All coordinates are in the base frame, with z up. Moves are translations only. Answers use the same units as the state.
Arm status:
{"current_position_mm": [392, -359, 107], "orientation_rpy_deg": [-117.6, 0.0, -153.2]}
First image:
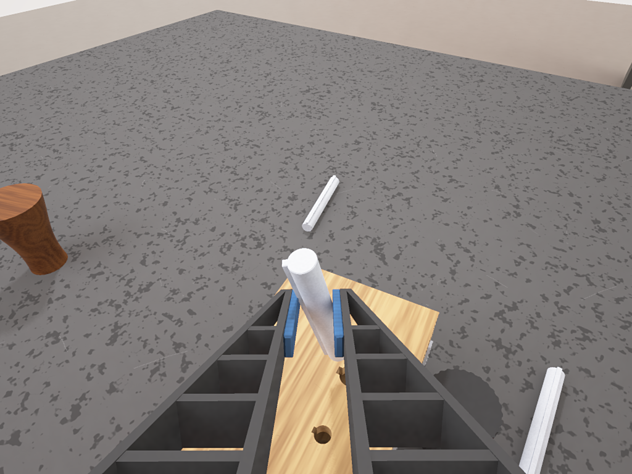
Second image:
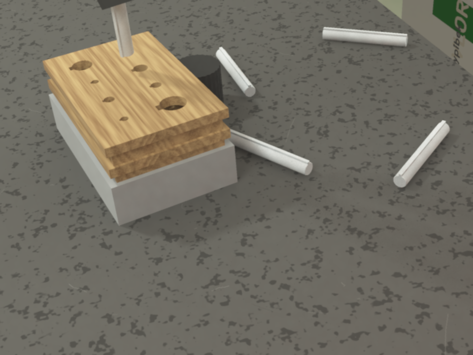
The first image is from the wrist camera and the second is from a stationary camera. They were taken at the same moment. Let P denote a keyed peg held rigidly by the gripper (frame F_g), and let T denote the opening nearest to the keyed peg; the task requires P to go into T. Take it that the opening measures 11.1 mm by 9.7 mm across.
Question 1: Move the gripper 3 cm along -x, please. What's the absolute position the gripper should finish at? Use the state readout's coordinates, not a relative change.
[362, -359, 107]
